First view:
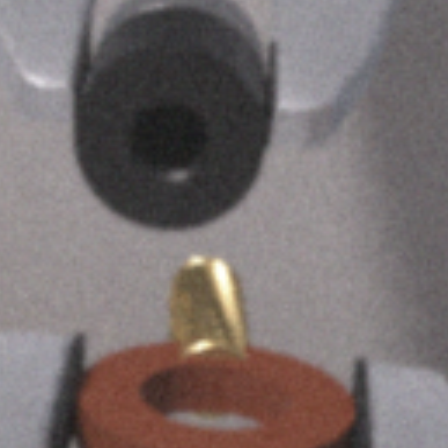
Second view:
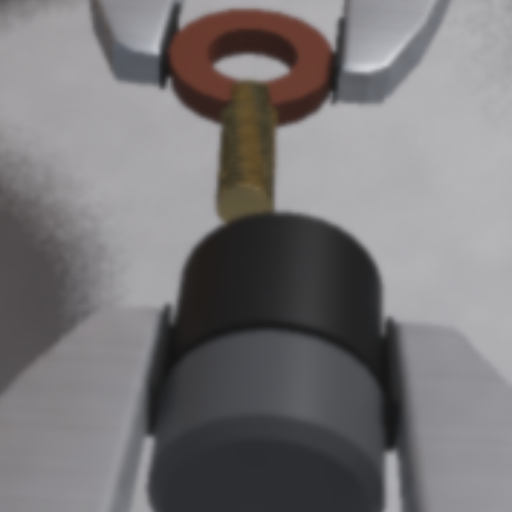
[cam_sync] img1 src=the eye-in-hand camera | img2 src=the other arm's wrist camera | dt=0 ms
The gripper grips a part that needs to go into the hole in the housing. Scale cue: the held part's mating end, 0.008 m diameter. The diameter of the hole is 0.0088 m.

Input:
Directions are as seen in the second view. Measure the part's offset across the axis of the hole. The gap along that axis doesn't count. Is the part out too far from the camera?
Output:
Yes
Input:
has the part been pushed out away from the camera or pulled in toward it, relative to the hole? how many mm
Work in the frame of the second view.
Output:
pushed out away from the camera, 7.6 mm
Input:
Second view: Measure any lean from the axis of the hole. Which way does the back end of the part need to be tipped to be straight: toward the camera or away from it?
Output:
The back end needs to be tipped away from the camera.
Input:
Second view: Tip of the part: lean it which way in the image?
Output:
Left
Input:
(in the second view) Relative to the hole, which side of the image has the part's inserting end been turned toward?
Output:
Right
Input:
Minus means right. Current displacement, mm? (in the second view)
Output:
5.4 mm
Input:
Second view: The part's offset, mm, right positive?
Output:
-5.4 mm
